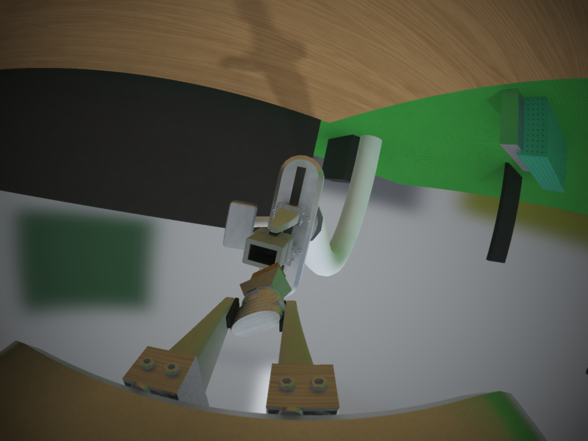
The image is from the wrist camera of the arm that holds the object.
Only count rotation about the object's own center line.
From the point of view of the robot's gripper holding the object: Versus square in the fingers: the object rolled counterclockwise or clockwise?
Counterclockwise
